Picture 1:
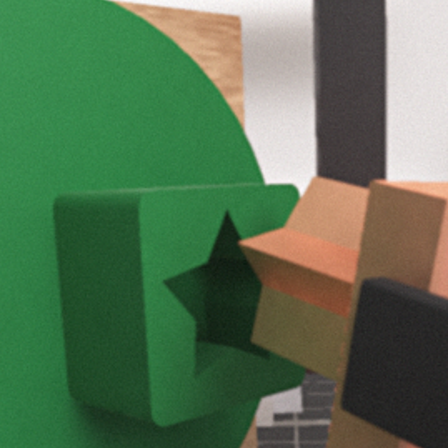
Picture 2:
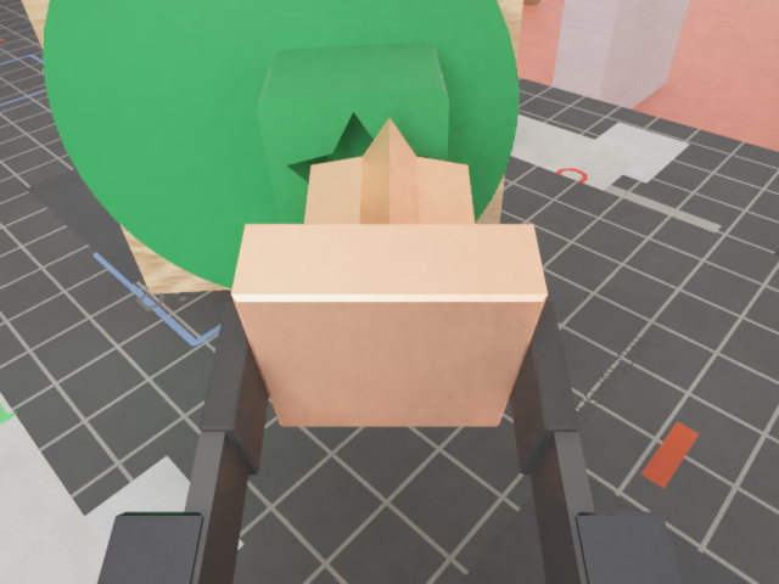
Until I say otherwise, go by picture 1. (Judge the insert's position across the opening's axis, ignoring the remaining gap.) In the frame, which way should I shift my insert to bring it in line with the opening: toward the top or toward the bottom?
bottom
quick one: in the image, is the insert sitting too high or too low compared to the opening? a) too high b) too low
a
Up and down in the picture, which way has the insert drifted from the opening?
Up
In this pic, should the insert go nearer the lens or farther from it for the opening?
Nearer
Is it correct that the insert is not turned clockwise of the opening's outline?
No
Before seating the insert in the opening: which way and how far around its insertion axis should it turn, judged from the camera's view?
counterclockwise 2.3°
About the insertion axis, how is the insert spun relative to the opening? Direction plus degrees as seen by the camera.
CW 2.3°
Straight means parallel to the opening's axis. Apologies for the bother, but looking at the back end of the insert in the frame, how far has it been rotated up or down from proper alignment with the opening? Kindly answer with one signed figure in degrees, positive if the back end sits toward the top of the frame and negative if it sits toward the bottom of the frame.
-11.4°
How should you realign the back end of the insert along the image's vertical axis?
Tilt it up
